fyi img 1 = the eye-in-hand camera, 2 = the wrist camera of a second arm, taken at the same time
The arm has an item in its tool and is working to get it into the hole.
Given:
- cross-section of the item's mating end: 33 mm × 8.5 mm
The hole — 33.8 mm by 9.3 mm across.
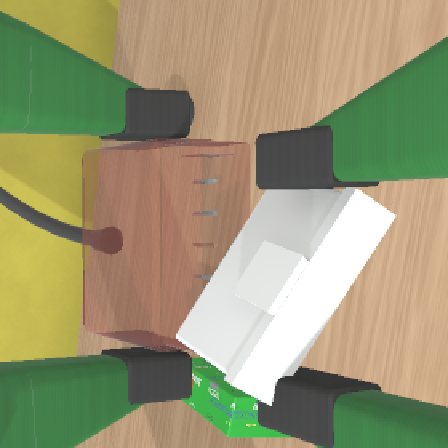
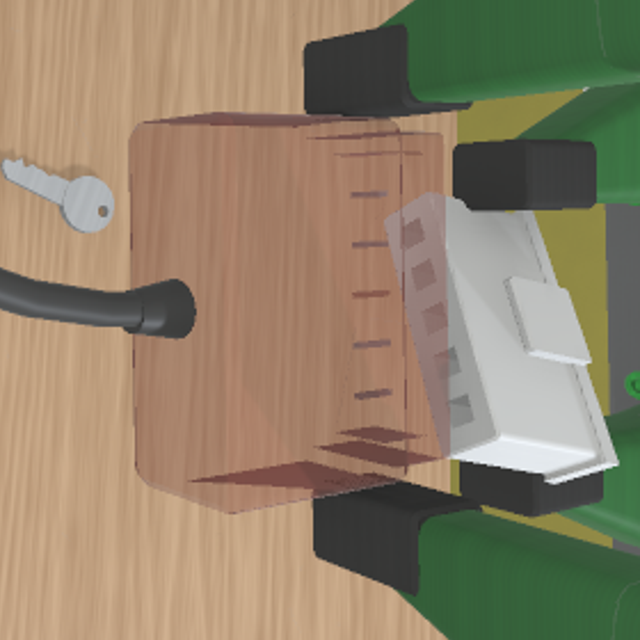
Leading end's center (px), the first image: x=241, y=266
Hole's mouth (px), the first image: x=221, y=246
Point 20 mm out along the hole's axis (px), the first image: x=314, y=250
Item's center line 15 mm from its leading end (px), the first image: x=300, y=294
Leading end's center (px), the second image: x=435, y=318
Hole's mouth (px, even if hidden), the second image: x=396, y=292
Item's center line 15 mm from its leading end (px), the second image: x=525, y=338
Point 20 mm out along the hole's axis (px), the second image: x=500, y=284
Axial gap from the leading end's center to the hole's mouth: 5.7 mm
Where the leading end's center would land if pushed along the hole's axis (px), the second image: x=403, y=321
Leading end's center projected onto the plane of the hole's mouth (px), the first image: x=217, y=264
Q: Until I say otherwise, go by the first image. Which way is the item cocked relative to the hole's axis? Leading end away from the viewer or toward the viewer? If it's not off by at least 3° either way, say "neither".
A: Away
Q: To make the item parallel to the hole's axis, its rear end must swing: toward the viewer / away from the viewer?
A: Away
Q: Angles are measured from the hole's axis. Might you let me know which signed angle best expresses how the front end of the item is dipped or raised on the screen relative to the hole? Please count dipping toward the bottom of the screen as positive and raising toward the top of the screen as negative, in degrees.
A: -13°
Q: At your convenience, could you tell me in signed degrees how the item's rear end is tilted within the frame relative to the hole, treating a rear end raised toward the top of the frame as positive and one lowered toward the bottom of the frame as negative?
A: -13°
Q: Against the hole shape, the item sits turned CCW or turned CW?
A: CW
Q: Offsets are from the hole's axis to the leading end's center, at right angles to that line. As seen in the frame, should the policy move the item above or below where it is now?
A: Above
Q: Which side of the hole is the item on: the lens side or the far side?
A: the lens side
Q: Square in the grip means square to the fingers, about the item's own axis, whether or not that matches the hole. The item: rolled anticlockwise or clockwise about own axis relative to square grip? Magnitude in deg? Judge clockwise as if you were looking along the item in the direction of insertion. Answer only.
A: Clockwise, 28°
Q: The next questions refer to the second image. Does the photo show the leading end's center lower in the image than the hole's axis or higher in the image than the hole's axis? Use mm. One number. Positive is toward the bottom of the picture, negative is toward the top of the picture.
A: 3.5
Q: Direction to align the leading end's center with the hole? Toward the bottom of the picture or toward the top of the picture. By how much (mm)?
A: Up, 3.5 mm
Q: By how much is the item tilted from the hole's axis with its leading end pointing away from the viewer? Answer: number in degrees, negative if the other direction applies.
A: 6
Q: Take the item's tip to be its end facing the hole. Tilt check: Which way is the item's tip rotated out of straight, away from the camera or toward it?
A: The tip is rotated 6° away from the camera.
